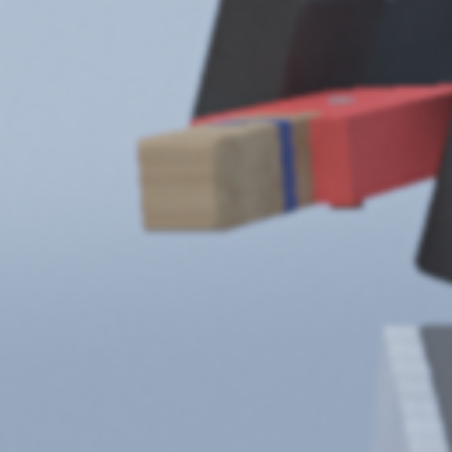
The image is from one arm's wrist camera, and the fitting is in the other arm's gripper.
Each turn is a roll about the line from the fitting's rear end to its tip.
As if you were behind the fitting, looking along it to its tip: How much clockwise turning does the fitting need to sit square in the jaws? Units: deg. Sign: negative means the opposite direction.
-19
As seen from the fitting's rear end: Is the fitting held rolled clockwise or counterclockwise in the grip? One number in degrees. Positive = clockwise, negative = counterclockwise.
19
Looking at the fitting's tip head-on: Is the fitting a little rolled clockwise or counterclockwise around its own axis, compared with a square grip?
Counterclockwise
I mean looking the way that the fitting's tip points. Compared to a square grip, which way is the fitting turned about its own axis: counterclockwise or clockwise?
Clockwise
